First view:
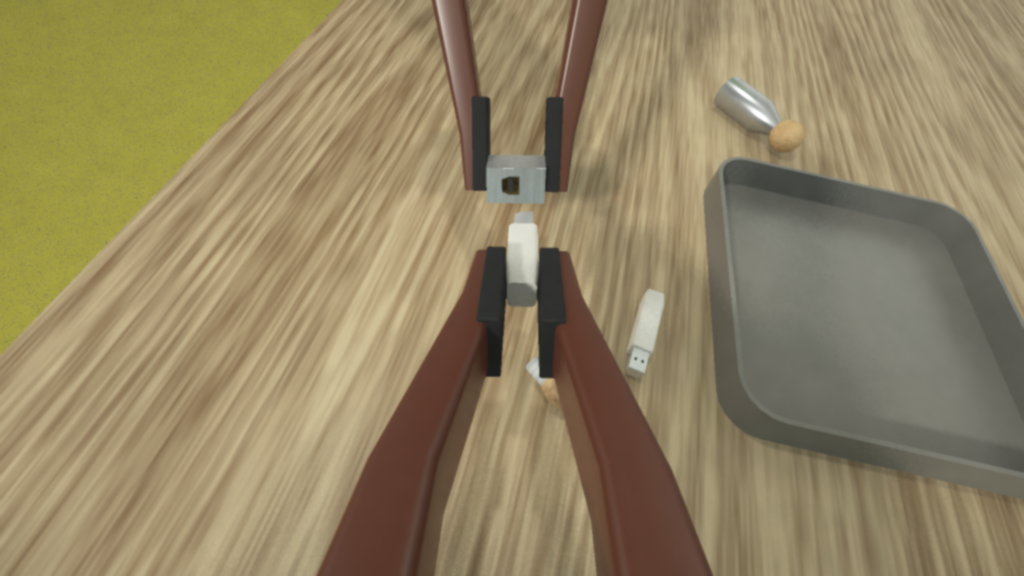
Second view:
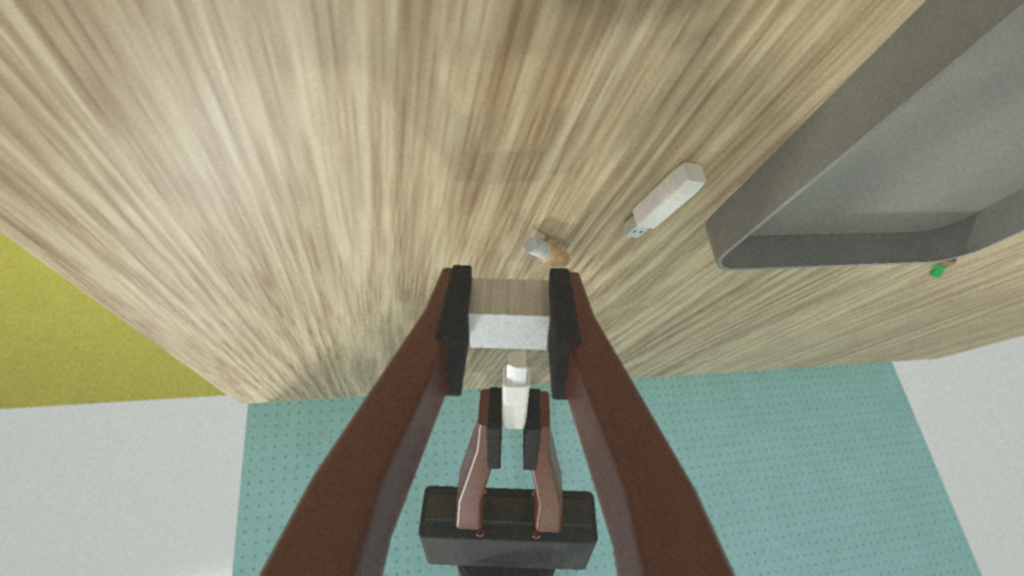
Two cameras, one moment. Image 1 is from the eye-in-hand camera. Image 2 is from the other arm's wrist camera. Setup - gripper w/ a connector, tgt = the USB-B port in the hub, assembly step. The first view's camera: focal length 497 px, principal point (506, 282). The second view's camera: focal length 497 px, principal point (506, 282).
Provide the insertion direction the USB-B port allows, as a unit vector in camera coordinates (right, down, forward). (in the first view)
[0.04, -0.55, 0.84]
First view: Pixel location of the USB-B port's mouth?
(510, 185)
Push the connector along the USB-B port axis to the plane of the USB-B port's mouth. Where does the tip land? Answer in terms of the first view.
(524, 196)
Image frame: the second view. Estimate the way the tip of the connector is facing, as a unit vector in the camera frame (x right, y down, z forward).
[0.02, -0.67, -0.74]
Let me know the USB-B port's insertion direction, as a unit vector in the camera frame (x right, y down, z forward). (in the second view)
[0.02, -0.71, -0.71]
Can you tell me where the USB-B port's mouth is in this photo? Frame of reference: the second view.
(502, 330)
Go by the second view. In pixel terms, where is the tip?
(517, 359)
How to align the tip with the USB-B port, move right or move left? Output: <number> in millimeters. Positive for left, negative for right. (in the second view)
5.9
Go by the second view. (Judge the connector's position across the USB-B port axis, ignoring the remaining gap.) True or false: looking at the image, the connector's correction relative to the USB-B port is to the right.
False
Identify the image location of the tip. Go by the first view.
(523, 220)
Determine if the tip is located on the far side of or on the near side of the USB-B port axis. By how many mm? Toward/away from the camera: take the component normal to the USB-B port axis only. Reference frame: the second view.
Far side, 5.1 mm
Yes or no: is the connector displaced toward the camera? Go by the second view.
No
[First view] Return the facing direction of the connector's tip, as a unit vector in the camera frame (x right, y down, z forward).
[0.04, -0.59, 0.81]
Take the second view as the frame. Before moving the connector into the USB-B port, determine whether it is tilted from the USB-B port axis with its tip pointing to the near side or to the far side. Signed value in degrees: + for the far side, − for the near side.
-2.8
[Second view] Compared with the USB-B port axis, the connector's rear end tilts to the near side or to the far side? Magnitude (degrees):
Far side, 2.8°
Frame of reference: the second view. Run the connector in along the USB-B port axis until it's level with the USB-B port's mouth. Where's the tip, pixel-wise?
(519, 319)
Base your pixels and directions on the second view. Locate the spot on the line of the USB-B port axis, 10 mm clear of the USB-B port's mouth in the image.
(501, 347)
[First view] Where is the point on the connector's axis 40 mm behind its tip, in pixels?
(522, 277)
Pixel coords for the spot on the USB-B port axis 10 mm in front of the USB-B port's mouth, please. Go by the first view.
(509, 194)
